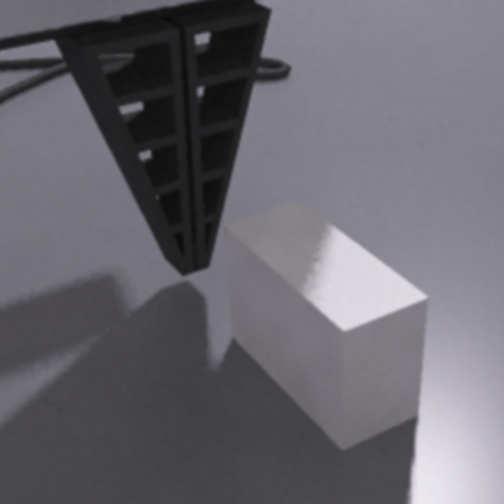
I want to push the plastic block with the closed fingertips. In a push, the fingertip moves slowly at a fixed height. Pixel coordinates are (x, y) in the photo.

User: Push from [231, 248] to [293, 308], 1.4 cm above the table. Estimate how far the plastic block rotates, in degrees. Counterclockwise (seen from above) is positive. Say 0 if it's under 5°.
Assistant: 0
